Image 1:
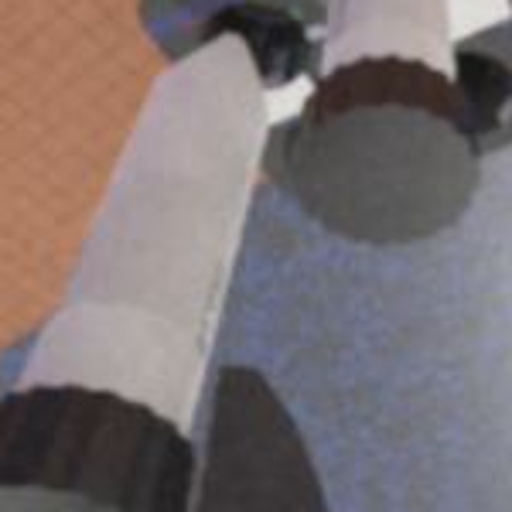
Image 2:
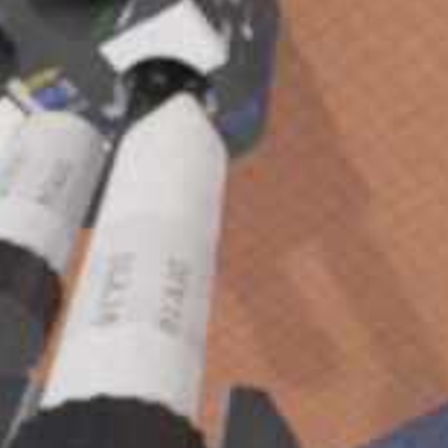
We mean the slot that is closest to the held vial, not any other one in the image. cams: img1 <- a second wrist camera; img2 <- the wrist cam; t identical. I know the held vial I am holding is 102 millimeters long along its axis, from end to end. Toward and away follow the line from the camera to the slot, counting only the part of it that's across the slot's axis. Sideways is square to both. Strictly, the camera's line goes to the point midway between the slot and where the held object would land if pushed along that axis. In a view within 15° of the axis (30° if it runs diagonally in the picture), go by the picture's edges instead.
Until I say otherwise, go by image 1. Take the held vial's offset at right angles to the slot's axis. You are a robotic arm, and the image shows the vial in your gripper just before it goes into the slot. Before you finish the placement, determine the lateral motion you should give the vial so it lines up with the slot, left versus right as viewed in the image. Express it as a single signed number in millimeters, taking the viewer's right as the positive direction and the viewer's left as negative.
+4.9 mm

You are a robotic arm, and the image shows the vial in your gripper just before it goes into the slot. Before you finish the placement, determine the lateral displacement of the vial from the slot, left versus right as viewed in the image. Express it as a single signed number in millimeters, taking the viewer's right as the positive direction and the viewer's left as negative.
-4.9 mm

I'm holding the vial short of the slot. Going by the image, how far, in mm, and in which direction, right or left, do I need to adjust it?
4.9 mm, right

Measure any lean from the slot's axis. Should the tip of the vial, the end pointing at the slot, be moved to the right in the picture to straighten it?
No

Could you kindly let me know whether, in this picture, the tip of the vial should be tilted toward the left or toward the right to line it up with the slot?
The tip should be tilted toward the left.
